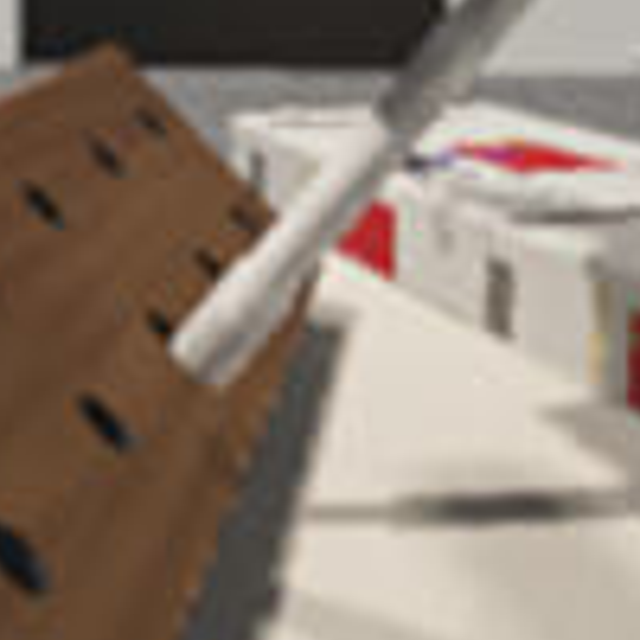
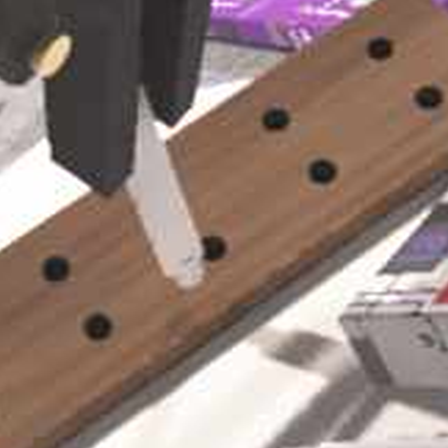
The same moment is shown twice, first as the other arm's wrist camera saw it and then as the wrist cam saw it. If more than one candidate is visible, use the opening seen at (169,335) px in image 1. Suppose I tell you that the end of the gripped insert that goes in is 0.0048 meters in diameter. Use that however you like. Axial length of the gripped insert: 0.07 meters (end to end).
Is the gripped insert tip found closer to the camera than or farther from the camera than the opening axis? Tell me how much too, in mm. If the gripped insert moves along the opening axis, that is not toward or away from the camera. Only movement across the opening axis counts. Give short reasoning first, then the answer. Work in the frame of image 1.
Image 1: leading end at (198, 364), opening at (169, 335)
Image 2: leading end at (189, 275), opening at (212, 248)
Let g be the gap along the axis, d the offset away from image 1's camera, and s the offset downward in image 1
s ≈ 3.0 mm
In image 1 it looks 0.0 mm out along the axis: 0.96 g + 0.28 d = 0.0
In image 2 it looks -4.6 mm across the axis (right is positive): 0.93 d + 0.37 s = -4.6
Solving: g = 1.8 mm, d = -6.1 mm
Final answer: Closer, 6.1 mm
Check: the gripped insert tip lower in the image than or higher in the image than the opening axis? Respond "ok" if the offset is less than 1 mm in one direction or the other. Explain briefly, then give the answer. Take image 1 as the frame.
Leading end at (198, 364), opening at (169, 335)
Gap along the axis ≈ 1.9 mm
Pushed straight in, it lands at (180, 382)
Its miss has a component of 41.7 px down in the image
Scale that way ≈ 13.92 px/mm
Offset = 41.7 / 13.92 = 3.0 mm
Final answer: Lower
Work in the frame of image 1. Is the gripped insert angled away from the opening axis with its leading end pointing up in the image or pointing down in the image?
Down
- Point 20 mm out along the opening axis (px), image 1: (365, 151)
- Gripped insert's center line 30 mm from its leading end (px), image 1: (470, 34)
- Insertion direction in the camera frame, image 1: [-0.72, 0.70, 0.05]
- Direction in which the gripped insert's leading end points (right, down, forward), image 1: [-0.62, 0.78, 0.07]
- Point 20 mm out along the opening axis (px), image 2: (201, 192)
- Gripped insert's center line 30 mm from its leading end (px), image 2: (149, 175)
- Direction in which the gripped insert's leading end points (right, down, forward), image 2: [0.23, 0.56, 0.80]
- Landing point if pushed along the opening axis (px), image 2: (190, 280)
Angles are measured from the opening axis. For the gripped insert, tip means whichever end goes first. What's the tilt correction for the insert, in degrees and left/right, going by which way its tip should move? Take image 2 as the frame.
4° left
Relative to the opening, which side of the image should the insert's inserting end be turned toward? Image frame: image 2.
Left
